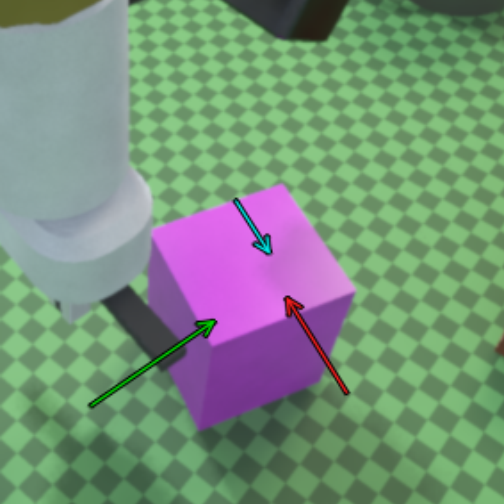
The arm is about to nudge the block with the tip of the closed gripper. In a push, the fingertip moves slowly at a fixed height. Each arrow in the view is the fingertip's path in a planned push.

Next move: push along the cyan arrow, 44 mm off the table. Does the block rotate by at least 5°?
Yes
